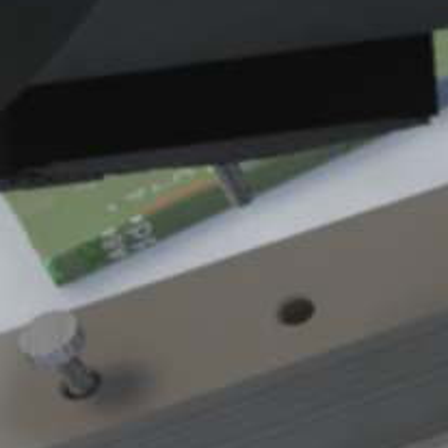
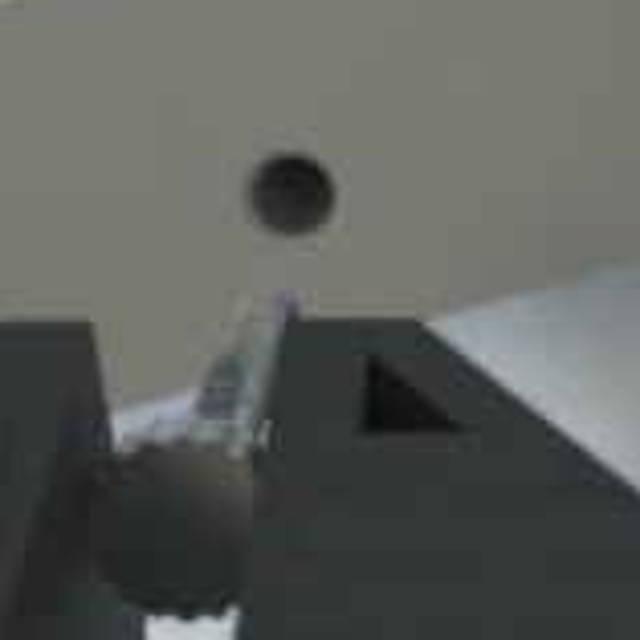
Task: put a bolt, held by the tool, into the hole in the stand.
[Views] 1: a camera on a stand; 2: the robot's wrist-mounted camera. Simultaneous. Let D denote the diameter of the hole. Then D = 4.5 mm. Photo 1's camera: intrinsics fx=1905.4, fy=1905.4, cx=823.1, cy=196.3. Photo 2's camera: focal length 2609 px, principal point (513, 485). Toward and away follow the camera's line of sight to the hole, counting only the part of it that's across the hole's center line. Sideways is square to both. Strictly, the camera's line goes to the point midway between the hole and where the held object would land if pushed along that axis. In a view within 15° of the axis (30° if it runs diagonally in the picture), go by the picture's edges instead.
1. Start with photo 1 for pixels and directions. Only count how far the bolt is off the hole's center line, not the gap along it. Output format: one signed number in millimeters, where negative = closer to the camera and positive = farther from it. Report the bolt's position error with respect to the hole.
-1.4
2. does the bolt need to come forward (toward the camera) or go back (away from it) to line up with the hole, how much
back, 1.4 mm
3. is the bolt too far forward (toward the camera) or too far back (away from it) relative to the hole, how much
too far forward, 1.4 mm
